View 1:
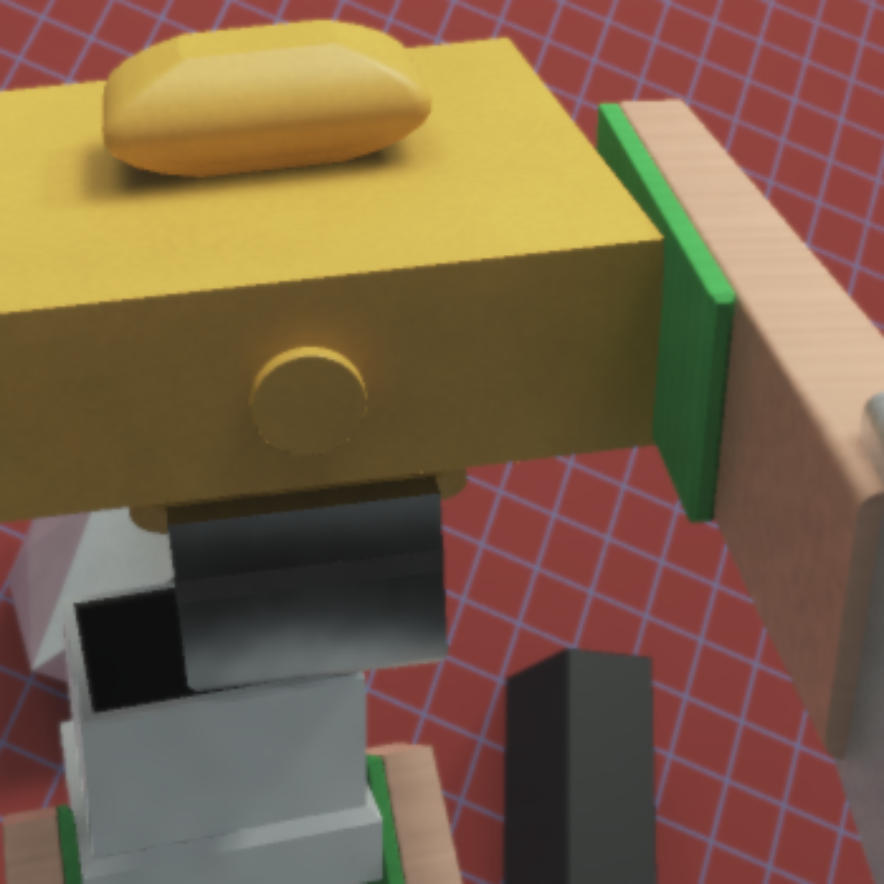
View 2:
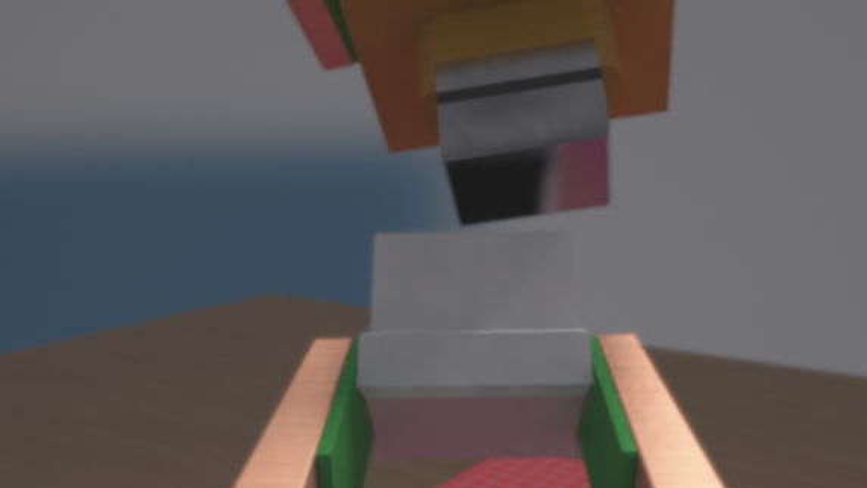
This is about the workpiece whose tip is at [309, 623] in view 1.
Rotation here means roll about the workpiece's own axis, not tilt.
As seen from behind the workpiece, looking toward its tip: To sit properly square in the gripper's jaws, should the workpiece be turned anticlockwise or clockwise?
Clockwise
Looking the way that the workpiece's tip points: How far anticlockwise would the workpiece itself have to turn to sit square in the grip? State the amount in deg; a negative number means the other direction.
-5
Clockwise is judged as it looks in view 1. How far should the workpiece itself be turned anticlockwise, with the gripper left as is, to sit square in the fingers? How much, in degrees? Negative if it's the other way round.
-5
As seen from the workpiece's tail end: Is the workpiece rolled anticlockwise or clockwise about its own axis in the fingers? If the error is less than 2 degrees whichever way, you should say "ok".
Anticlockwise
